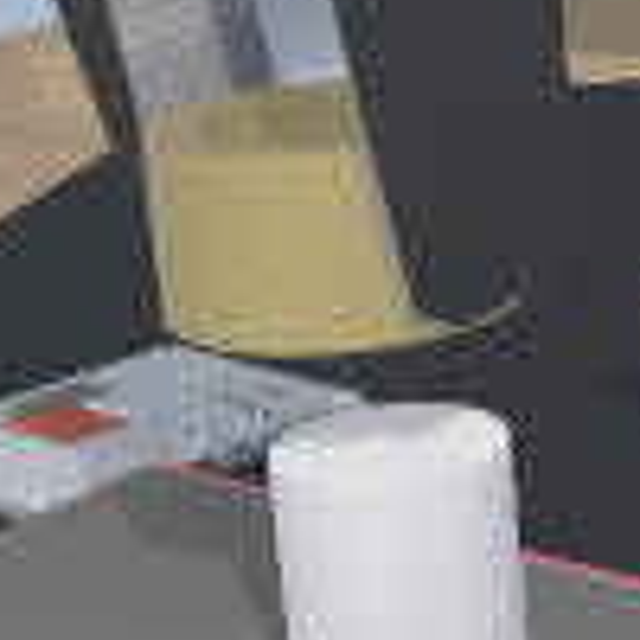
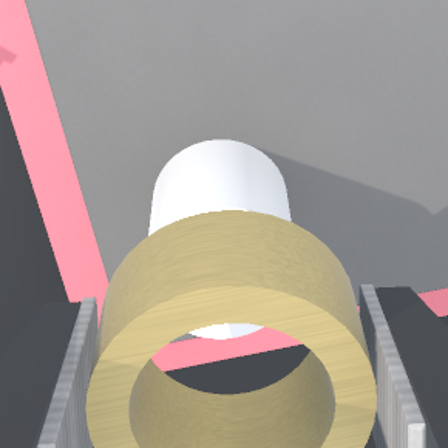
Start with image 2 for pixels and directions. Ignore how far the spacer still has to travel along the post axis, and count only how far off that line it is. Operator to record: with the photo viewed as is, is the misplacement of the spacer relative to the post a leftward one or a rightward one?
Rightward
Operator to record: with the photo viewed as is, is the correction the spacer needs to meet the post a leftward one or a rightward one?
Leftward
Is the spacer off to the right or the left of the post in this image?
The right
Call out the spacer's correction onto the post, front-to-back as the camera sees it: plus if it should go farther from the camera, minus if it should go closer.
+2.4 mm
